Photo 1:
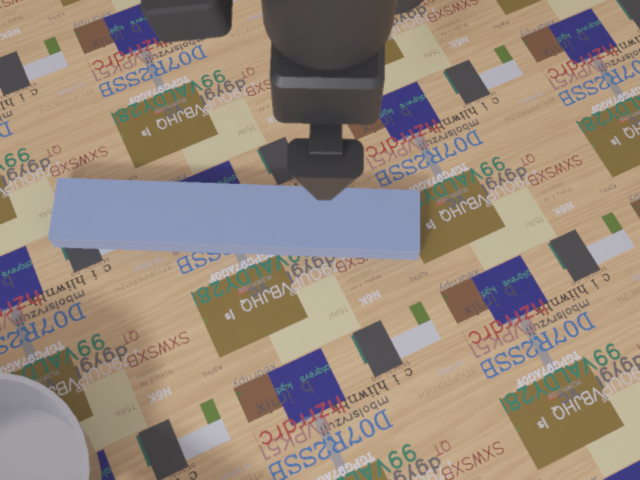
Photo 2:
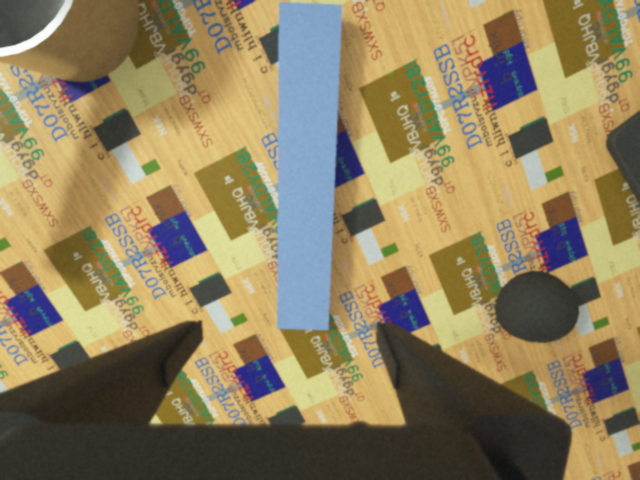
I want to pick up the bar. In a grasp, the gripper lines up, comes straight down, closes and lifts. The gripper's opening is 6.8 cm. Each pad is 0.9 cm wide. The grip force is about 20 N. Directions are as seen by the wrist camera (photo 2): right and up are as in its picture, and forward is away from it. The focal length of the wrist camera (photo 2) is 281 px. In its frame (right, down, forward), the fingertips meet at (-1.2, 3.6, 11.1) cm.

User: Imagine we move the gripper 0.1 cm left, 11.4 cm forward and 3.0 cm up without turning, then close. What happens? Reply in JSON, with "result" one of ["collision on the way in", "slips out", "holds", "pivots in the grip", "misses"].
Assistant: {"result": "misses"}

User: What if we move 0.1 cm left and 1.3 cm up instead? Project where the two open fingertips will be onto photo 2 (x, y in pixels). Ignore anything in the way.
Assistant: (201, 296) and (374, 298)

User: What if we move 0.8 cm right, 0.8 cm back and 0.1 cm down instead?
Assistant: (217, 339) and (402, 340)

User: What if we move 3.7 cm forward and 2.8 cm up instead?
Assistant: (232, 253) and (362, 255)

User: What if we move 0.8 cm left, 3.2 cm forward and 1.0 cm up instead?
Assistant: (213, 289) and (347, 291)

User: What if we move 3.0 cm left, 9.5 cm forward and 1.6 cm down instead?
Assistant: (216, 310) and (309, 311)

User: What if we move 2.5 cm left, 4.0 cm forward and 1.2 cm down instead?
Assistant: (188, 328) and (315, 329)

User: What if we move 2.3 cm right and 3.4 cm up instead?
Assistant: (262, 244) and (435, 246)

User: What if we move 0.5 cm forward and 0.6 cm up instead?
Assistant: (208, 311) and (373, 313)
